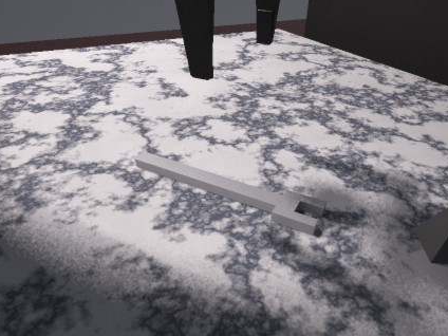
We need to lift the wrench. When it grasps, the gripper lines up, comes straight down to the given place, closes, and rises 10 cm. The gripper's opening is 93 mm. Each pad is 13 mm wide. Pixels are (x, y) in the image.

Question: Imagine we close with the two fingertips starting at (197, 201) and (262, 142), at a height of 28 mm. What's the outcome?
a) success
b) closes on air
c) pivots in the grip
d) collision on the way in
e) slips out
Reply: b
